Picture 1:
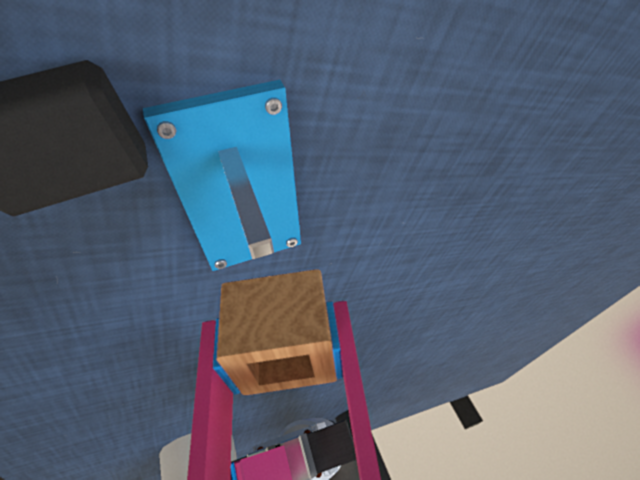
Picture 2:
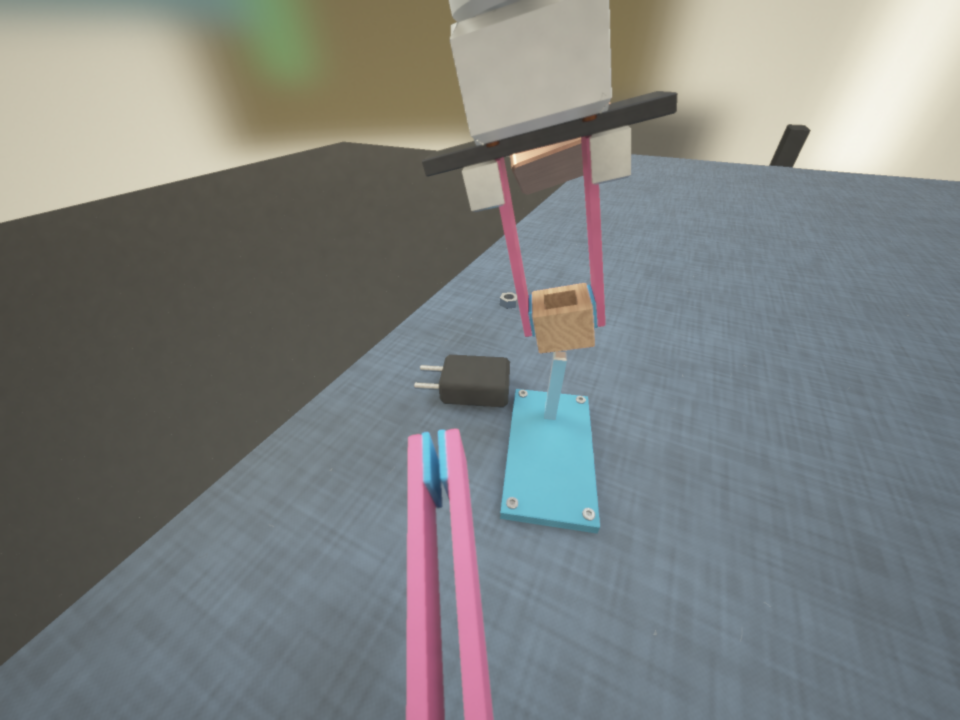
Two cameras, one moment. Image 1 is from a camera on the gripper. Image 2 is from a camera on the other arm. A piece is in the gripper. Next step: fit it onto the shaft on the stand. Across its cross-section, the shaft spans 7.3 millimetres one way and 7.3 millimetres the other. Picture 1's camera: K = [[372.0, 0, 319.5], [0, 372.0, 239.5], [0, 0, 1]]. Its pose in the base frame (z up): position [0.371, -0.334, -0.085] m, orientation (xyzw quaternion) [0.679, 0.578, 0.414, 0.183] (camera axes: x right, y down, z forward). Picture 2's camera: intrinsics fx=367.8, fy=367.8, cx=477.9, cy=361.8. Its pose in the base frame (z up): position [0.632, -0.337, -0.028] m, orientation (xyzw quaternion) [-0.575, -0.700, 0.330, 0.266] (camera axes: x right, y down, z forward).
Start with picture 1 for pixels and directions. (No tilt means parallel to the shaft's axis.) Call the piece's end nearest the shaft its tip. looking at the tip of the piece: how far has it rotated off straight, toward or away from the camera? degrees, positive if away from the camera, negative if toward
+3°
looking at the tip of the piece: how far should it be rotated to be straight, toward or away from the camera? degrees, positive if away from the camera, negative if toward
-3°
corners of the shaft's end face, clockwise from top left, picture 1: (252, 248), (269, 242), (272, 253), (255, 258)
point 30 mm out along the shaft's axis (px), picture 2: (568, 308)
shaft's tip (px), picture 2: (560, 354)
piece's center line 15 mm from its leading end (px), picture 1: (281, 348)
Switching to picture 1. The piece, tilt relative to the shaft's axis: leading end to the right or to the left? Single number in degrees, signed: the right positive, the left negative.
14
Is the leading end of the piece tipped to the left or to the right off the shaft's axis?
right
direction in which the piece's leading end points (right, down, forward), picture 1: [-0.12, -0.75, 0.65]
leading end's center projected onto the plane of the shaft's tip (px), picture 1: (264, 259)
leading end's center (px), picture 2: (564, 335)
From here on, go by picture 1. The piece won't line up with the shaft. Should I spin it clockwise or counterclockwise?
Spin it 3° clockwise.
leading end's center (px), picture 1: (278, 301)
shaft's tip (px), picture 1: (262, 250)
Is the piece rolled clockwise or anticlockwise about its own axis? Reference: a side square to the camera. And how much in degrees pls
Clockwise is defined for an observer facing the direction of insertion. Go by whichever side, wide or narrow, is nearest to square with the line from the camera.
8° anticlockwise
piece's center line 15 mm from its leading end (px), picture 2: (561, 310)
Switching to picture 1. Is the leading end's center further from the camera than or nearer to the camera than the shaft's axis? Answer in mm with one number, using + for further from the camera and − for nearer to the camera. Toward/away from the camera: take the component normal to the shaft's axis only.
4.7
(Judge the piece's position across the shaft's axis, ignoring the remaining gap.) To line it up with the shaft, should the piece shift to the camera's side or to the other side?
the camera's side
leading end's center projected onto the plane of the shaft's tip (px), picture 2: (560, 359)
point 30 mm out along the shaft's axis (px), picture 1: (291, 333)
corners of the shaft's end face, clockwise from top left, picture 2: (555, 351), (565, 352), (565, 358), (555, 357)
